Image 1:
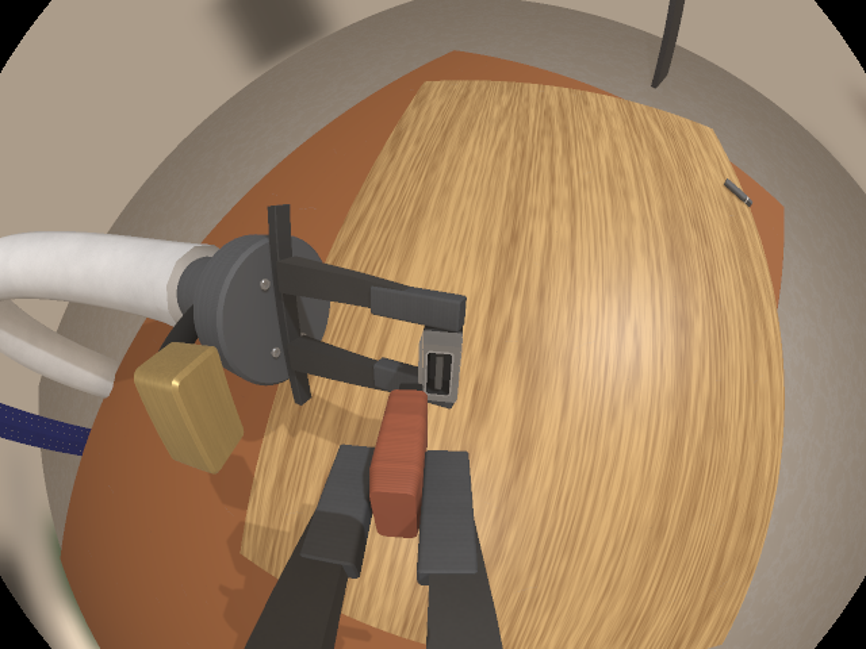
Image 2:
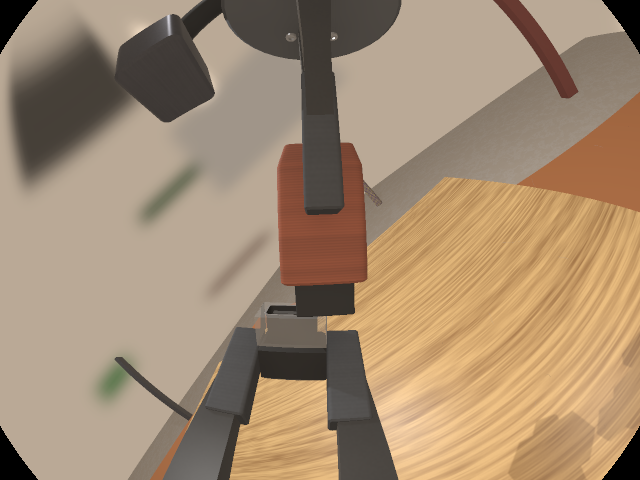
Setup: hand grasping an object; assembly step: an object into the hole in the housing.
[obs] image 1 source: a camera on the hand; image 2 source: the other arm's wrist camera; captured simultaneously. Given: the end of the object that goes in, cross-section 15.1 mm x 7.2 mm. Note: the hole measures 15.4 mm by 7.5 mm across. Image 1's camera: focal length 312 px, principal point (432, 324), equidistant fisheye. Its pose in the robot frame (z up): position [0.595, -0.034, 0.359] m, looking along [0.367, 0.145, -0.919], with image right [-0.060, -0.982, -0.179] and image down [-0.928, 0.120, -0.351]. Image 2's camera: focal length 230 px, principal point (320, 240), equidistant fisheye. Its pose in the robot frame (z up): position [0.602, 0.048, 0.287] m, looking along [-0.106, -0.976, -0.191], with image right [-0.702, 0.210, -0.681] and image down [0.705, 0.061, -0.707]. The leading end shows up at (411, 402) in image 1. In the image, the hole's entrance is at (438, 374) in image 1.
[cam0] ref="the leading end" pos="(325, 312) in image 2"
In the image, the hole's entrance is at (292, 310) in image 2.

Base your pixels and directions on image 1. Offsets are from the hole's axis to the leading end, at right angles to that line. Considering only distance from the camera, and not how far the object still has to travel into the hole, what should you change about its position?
Move it closer to the camera
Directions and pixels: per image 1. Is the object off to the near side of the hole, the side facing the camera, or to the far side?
far
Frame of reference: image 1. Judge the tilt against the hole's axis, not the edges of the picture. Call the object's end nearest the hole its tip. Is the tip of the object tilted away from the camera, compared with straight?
Yes
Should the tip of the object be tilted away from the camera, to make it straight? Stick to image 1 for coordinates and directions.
No
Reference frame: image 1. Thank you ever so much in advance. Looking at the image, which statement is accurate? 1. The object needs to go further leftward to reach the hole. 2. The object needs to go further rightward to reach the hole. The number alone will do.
2
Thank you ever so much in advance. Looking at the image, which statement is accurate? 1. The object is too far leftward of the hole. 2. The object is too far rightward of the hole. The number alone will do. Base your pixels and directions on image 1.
1
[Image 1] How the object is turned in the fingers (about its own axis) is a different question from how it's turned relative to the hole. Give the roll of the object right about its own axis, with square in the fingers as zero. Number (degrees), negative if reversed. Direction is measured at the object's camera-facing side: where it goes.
0
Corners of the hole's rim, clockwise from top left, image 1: (427, 352), (452, 354), (448, 395), (426, 393)
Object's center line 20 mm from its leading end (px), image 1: (405, 444)
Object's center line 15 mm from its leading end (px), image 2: (323, 257)
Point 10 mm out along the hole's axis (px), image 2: (291, 279)
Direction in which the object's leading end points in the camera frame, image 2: [0.04, 1.00, 0.01]
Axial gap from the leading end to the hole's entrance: 0.3 cm
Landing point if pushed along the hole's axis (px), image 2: (325, 321)
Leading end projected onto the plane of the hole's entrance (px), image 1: (413, 397)
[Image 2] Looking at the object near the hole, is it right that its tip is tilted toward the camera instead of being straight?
Yes
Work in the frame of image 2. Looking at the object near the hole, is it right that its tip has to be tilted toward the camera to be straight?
No
